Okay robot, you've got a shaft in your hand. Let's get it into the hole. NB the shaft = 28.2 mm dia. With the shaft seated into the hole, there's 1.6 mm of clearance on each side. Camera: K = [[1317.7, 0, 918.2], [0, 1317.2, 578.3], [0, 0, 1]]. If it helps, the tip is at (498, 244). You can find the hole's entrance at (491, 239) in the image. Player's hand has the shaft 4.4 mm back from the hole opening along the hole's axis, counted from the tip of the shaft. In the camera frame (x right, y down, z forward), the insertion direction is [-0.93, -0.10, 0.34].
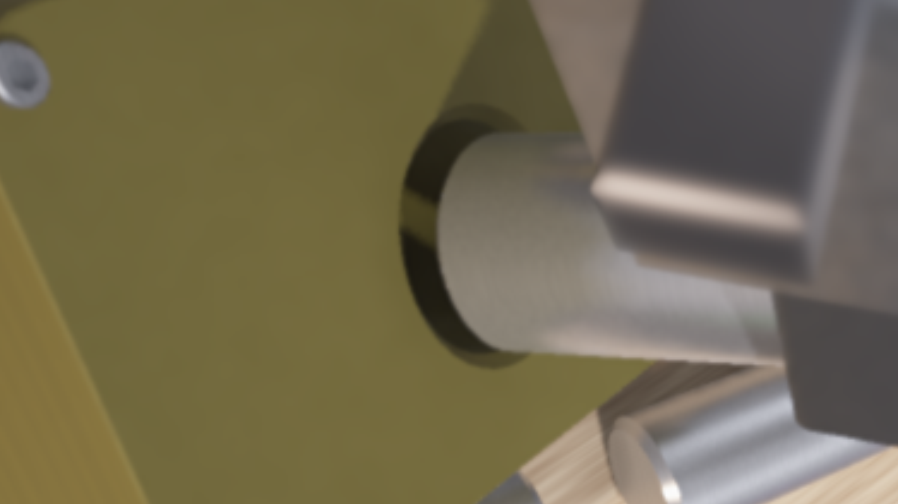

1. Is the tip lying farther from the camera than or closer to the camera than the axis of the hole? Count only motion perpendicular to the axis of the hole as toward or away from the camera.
Closer

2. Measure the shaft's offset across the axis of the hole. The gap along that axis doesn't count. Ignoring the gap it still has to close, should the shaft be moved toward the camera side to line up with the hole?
No

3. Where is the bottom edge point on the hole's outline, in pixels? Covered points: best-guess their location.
(497, 354)

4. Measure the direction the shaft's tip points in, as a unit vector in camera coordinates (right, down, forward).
[-0.93, -0.10, 0.34]

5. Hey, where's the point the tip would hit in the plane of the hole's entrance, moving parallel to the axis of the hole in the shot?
(471, 243)
